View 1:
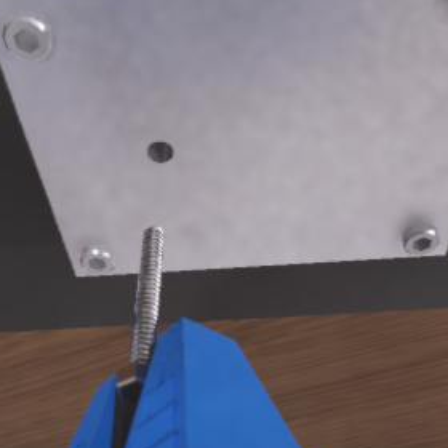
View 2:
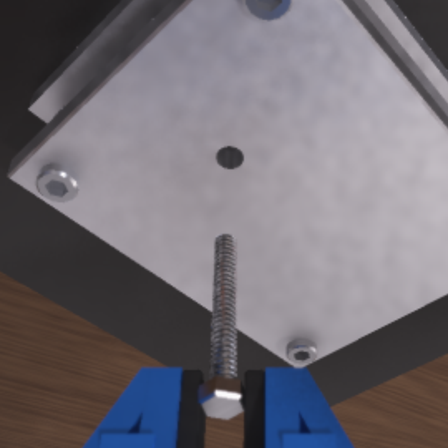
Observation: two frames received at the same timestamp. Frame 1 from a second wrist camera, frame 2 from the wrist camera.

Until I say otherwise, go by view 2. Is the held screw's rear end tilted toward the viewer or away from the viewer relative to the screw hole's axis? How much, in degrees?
Toward, 3 deg
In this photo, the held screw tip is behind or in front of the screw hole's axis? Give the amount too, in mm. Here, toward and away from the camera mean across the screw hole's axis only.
In front, 0.2 mm
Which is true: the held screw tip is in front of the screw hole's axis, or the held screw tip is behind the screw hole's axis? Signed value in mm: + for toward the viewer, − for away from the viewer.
0.2
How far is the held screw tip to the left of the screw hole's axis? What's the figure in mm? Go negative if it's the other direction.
0.0
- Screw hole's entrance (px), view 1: (160, 152)
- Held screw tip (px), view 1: (154, 232)
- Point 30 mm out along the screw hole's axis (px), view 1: (151, 307)
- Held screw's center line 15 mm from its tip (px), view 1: (146, 315)
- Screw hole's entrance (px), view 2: (229, 157)
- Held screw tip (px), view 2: (225, 241)
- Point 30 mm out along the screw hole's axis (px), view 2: (221, 318)
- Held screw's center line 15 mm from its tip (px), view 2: (224, 327)
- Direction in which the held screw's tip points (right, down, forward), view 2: [-0.03, -0.78, 0.62]
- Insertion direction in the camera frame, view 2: [0.00, -0.81, 0.59]
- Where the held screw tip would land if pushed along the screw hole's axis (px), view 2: (229, 156)
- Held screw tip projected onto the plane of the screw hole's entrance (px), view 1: (159, 151)
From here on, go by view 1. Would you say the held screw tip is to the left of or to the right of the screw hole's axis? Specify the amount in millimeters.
Left, 0.2 mm
